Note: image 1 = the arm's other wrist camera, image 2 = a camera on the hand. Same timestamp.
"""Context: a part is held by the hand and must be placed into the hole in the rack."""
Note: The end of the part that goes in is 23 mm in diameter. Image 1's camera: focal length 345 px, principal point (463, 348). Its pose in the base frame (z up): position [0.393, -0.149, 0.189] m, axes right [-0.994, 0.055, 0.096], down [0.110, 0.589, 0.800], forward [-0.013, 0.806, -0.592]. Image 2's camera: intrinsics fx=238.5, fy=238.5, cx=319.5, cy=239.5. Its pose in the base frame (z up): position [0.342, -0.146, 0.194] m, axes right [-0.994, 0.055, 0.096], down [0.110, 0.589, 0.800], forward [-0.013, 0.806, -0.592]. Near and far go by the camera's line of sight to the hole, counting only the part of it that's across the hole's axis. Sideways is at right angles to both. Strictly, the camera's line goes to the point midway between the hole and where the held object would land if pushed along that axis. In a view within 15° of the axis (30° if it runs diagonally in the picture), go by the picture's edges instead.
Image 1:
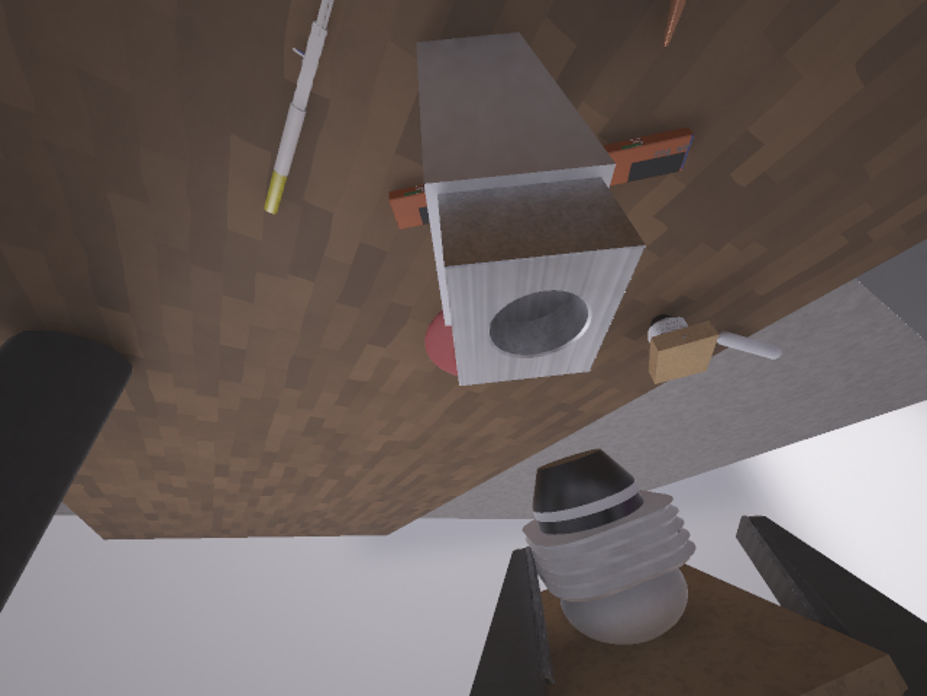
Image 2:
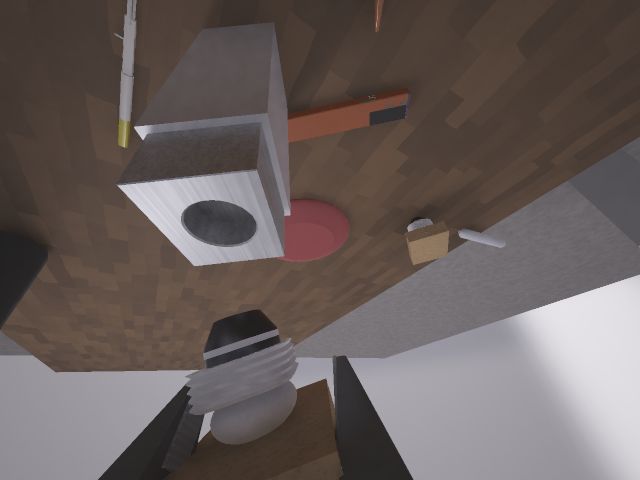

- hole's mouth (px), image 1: (538, 328)
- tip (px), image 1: (568, 459)
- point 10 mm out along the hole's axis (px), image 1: (549, 363)
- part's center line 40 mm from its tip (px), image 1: (649, 665)
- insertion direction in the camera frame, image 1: [-0.10, -0.80, 0.59]
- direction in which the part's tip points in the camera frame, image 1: [-0.31, -0.90, 0.30]
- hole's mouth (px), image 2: (221, 226)
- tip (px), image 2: (237, 316)
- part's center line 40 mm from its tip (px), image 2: (266, 458)
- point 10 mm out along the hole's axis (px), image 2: (216, 250)
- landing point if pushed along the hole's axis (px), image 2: (244, 251)
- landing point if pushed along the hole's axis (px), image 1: (542, 365)
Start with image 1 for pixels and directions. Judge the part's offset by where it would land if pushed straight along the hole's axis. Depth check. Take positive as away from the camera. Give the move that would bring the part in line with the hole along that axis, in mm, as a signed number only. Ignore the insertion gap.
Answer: -17
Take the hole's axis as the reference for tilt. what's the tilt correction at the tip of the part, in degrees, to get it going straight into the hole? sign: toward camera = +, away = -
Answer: -21°
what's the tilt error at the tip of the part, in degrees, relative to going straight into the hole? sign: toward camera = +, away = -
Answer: +21°
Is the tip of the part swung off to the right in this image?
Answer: No.
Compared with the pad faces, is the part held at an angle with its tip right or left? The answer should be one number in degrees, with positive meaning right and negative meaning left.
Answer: -8
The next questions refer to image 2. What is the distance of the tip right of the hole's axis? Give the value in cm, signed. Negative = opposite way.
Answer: 0.9
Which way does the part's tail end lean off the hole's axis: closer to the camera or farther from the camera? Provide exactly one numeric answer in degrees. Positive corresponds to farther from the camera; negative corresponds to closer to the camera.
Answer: 12
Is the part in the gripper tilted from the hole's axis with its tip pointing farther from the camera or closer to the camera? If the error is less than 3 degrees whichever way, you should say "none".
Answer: closer
